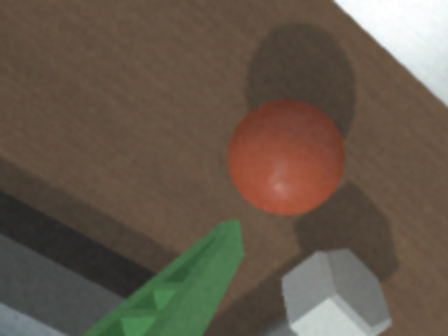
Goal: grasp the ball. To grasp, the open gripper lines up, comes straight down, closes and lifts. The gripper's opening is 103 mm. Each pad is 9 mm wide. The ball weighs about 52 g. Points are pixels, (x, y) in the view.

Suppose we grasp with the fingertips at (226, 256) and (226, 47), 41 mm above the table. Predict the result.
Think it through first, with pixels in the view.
Way in: clear.
The fingers overlap it by 4 mm from their tips.
They only catch its edge, so the first finger pushes it aside.
Answer: A finger catches its edge, and pushes it aside.
